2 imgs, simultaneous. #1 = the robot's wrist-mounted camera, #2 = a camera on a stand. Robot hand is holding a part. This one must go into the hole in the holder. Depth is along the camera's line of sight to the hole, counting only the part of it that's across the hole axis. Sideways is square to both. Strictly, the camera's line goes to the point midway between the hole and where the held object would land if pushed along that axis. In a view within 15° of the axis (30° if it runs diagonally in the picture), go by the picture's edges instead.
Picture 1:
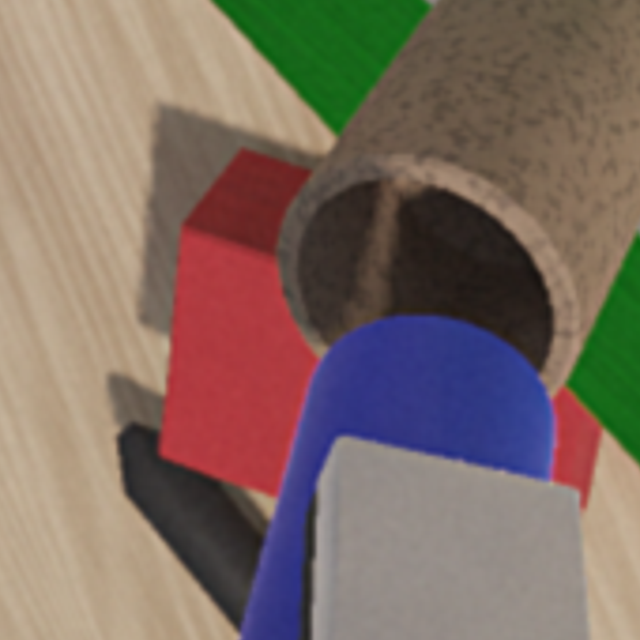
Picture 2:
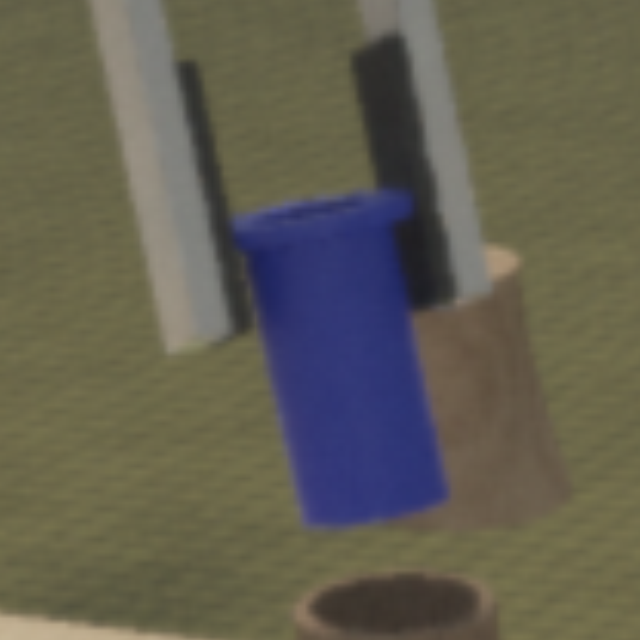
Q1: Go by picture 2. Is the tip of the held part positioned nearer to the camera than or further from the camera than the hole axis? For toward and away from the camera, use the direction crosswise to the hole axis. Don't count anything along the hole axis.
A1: further
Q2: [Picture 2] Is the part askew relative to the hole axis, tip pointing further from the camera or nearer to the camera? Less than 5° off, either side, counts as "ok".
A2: nearer
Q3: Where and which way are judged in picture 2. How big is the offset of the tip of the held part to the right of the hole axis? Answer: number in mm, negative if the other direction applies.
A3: -1
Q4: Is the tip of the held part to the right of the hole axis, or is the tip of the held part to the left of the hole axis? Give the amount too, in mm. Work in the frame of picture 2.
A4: left, 1 mm
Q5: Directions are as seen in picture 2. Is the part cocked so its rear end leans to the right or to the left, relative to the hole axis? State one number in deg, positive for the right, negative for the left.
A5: -7
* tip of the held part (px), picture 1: (430, 419)
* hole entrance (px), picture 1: (423, 297)
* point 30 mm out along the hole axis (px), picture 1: (239, 609)
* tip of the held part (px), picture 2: (377, 510)
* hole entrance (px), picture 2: (395, 603)
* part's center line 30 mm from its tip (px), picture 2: (315, 239)
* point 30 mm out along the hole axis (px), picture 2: (370, 340)
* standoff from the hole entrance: 9 mm
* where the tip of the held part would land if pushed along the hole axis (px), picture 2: (384, 590)
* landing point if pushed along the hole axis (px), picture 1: (477, 331)
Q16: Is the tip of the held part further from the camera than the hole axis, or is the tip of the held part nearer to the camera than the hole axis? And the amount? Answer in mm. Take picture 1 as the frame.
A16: 0 mm
